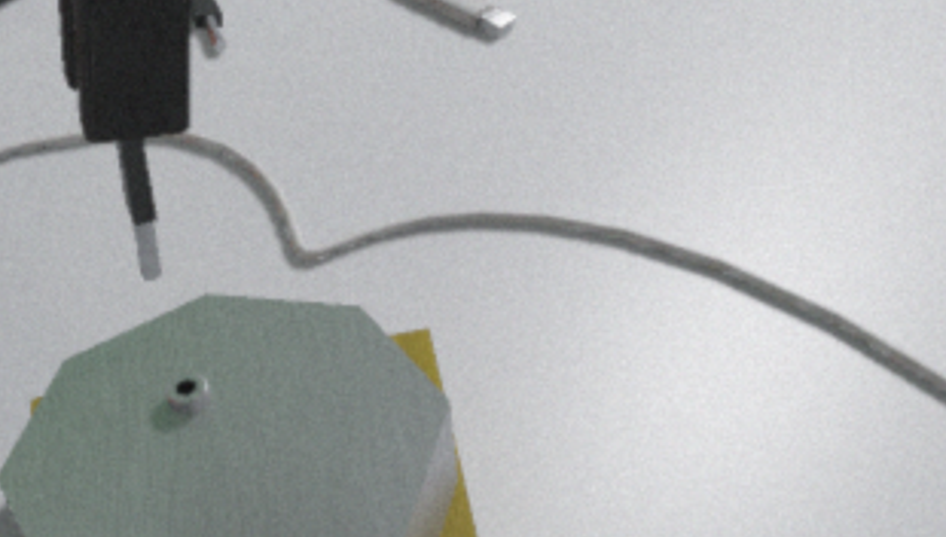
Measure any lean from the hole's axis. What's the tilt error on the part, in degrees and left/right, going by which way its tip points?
5° left

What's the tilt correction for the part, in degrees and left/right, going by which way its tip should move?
5° right

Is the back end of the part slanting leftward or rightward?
It slants rightward.

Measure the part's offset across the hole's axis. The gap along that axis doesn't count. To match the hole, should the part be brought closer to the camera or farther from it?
Closer

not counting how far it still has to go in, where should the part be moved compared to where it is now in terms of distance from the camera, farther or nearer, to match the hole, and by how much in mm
nearer, 7.4 mm

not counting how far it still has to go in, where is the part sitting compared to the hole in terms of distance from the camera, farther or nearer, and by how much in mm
farther, 7.4 mm

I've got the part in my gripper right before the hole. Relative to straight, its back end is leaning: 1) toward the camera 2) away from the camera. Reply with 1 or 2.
1
